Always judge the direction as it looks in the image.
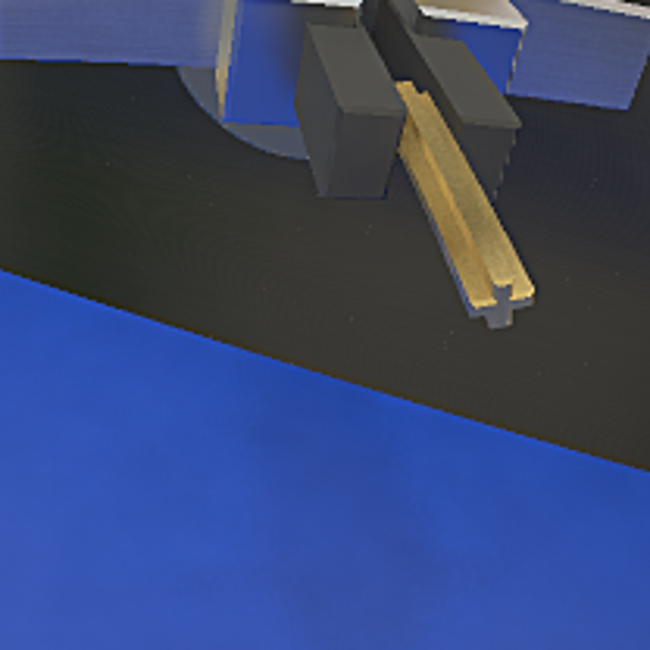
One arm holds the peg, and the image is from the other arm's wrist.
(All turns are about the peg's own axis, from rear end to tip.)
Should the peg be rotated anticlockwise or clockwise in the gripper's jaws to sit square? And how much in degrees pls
clockwise, 17 degrees

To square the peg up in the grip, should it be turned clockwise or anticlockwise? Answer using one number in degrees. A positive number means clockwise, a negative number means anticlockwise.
17
